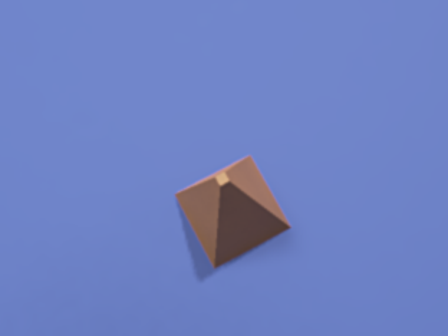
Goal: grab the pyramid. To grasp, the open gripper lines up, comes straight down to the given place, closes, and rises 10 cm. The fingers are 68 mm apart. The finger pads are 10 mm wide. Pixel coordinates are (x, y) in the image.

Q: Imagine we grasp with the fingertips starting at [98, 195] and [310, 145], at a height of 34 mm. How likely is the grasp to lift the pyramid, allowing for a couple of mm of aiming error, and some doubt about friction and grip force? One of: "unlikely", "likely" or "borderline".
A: borderline
